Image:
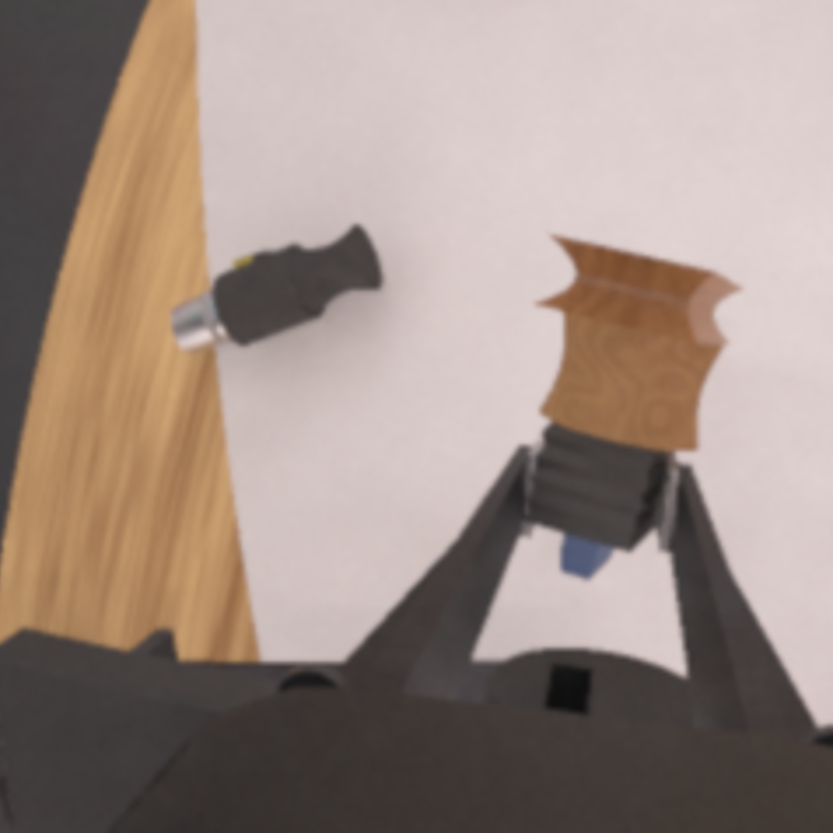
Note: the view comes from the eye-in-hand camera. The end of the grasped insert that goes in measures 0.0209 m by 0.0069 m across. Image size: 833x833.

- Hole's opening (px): (569, 688)
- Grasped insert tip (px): (585, 566)
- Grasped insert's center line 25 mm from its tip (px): (615, 443)
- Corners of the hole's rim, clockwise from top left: (552, 662), (592, 669), (588, 716), (543, 708)
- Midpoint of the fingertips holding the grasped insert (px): (601, 486)
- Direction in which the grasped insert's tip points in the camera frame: [-0.23, 0.96, 0.15]
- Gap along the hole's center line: 25.5 mm
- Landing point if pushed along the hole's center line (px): (565, 682)
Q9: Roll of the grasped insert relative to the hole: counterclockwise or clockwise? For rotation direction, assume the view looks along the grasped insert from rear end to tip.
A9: Clockwise
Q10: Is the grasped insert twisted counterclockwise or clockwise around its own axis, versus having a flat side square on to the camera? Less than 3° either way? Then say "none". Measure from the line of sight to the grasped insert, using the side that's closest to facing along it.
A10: Clockwise
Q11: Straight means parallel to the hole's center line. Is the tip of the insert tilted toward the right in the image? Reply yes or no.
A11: no
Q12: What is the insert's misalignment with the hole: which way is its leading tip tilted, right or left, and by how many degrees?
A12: Left, 4 degrees
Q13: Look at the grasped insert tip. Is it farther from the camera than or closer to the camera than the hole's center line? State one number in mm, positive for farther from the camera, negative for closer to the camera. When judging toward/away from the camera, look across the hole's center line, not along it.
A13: 2.2
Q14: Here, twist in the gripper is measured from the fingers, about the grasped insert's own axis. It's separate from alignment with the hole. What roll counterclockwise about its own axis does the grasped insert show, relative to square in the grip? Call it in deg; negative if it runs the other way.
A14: -13
